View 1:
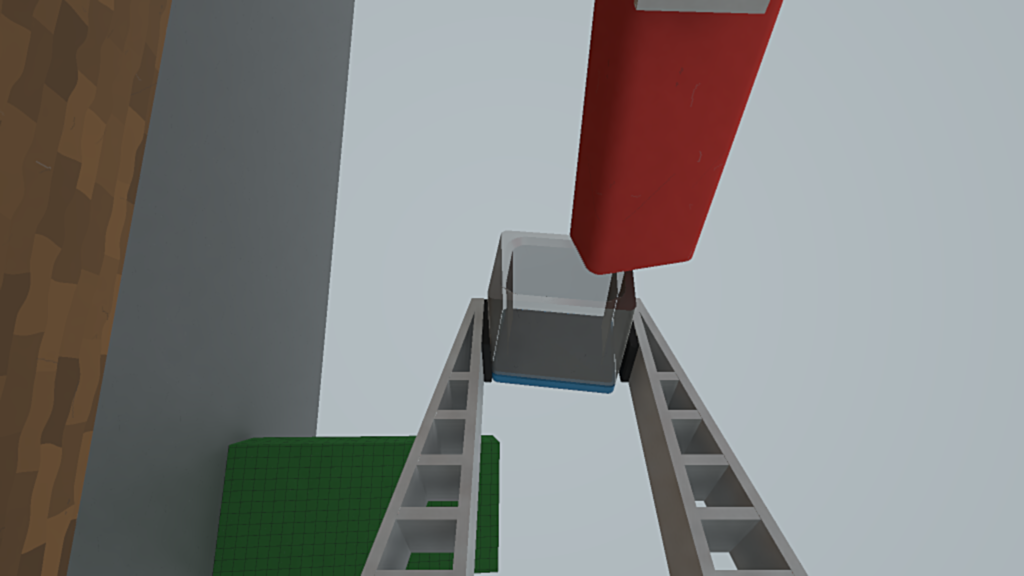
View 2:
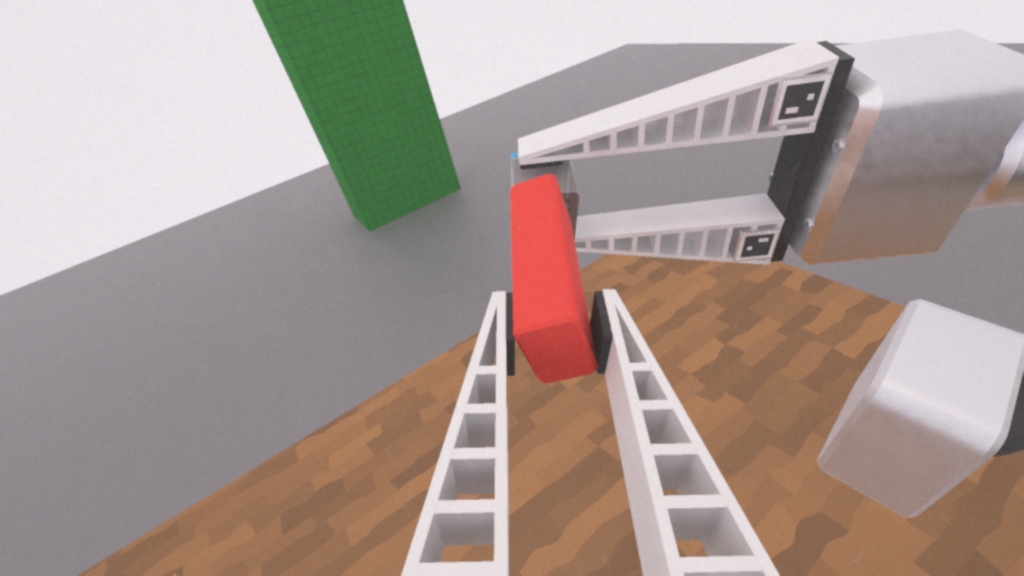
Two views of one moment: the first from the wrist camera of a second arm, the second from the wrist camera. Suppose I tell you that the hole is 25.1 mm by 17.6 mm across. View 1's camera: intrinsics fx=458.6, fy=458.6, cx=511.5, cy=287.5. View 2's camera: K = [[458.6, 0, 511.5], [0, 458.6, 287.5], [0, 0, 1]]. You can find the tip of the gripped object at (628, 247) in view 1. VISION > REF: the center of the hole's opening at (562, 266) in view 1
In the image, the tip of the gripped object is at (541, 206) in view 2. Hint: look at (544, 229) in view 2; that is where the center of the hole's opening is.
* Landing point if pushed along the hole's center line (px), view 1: (624, 265)
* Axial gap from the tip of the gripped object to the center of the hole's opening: 5.5 mm
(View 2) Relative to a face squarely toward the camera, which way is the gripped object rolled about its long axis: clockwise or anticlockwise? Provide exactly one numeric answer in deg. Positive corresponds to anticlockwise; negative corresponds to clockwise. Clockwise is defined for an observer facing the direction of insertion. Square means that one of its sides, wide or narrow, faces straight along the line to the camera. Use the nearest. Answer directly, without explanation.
12
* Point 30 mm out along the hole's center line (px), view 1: (575, 145)
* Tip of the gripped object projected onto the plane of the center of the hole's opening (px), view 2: (540, 197)
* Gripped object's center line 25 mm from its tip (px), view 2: (546, 250)
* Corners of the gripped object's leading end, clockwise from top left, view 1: (571, 234), (660, 221), (690, 261), (592, 276)
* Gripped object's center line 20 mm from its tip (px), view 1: (646, 166)
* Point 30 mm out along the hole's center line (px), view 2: (550, 282)
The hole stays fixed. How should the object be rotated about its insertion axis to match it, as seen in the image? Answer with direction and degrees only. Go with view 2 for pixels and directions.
clockwise 20 degrees
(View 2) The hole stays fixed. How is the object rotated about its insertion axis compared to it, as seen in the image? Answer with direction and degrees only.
counterclockwise 20 degrees
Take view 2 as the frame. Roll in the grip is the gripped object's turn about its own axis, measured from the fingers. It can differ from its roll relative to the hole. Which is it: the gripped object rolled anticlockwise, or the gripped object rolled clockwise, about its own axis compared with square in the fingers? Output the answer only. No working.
Anticlockwise
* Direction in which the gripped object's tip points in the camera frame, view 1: [0.00, 0.72, 0.69]
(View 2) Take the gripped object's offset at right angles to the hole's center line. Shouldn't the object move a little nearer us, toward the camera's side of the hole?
No
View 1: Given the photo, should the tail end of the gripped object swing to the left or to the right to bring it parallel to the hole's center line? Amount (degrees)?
0 degrees
